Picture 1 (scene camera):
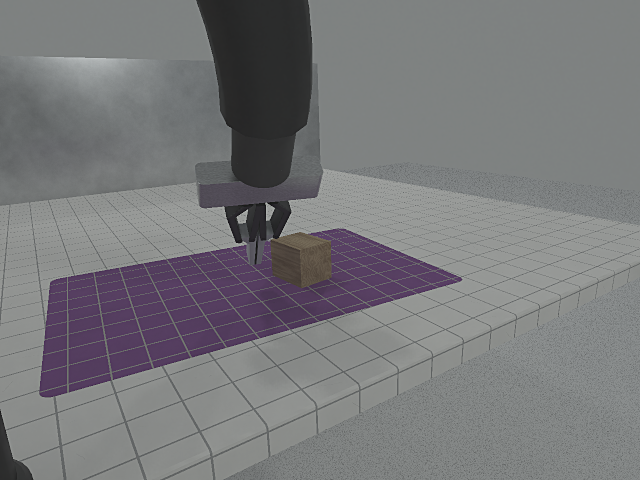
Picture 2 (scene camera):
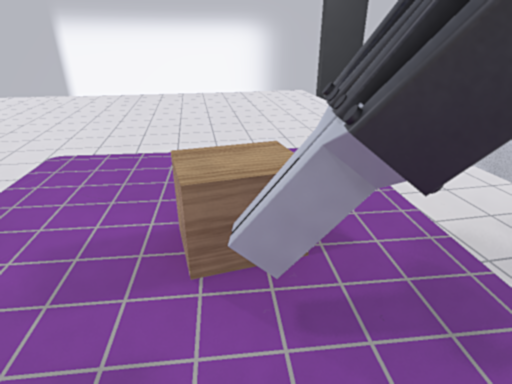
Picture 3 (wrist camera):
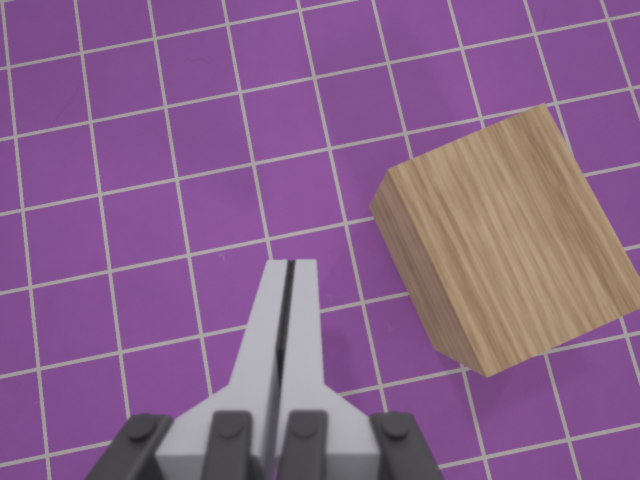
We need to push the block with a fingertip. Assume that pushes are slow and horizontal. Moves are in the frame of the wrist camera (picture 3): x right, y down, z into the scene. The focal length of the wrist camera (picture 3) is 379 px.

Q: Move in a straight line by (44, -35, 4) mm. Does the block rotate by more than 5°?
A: Yes
